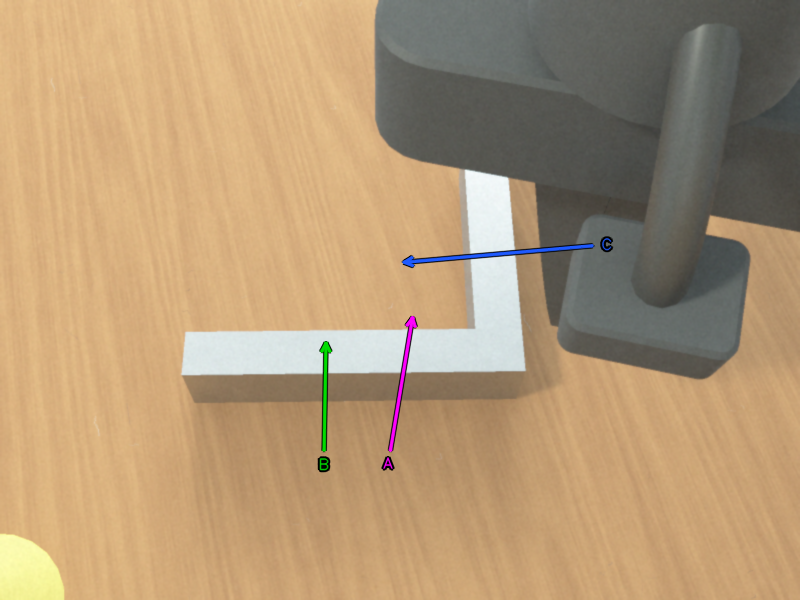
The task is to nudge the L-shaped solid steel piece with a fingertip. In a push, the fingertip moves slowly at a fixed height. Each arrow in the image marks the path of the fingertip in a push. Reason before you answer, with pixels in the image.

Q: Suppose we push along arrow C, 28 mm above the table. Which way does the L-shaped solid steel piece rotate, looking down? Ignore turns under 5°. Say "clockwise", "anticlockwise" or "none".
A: Center of mass: [412, 315]
Path: [592, 245] to [404, 262]
Looking along the push, its line passes 25 mm right of the center of mass.
Pushing on the right turns it counterclockwise.
Answer: anticlockwise
